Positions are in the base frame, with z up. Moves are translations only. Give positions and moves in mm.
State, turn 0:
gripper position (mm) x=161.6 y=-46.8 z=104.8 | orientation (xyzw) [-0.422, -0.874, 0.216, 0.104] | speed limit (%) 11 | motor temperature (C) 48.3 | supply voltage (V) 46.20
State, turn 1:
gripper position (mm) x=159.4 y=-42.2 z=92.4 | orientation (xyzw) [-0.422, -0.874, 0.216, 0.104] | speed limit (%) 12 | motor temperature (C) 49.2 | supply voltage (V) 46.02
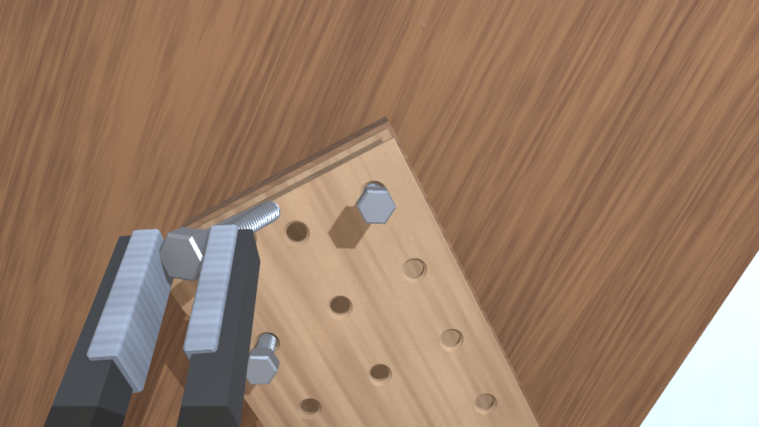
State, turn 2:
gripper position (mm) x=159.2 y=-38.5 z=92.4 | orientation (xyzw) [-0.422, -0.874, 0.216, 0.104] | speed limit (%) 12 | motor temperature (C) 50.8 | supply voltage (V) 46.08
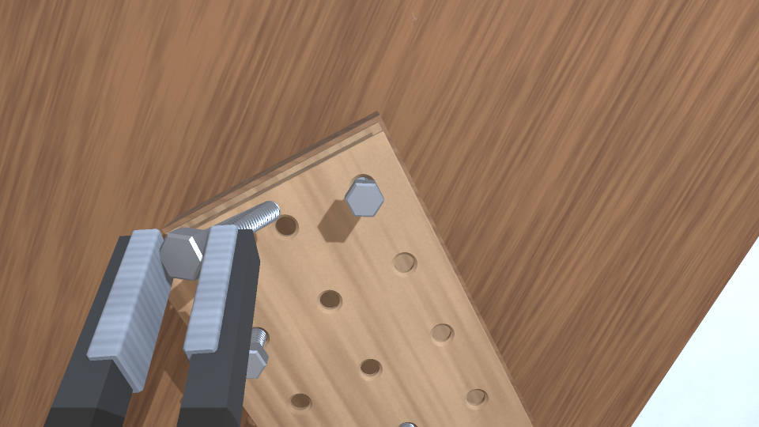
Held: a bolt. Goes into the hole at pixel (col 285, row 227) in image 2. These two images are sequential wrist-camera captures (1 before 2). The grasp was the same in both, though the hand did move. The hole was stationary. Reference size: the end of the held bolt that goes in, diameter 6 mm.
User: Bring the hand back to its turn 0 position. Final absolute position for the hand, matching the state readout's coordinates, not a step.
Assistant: x=161.6 y=-46.8 z=104.8
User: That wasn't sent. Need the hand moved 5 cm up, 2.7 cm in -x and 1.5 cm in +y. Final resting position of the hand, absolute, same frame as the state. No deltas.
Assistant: x=132.2 y=-23.5 z=142.4
